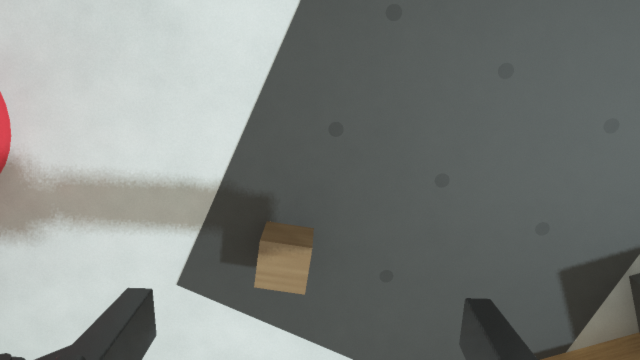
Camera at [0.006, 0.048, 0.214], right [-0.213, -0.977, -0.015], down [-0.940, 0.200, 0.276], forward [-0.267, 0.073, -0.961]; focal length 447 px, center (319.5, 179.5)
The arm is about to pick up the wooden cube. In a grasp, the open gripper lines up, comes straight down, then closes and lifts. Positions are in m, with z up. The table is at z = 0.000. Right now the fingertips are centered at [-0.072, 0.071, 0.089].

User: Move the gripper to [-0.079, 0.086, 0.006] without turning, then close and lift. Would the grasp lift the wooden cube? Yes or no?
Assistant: Yes
